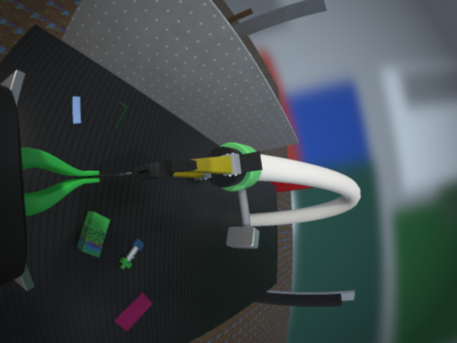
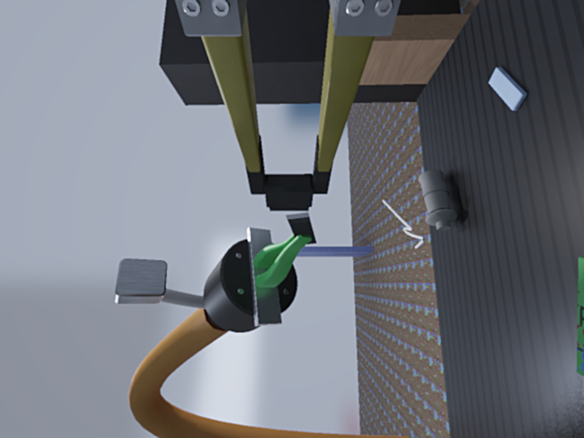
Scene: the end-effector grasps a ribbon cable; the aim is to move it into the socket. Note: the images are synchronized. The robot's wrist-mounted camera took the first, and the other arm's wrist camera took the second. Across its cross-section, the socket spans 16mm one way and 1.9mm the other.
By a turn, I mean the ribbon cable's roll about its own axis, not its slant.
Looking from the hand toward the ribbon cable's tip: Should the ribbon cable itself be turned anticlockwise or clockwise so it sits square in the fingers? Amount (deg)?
Clockwise, 7.0 degrees
